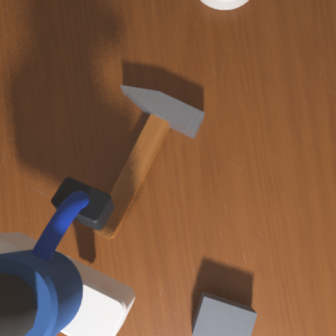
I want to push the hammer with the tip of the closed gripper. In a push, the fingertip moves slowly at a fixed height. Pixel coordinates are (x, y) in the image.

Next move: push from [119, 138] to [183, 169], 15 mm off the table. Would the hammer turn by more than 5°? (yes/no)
yes
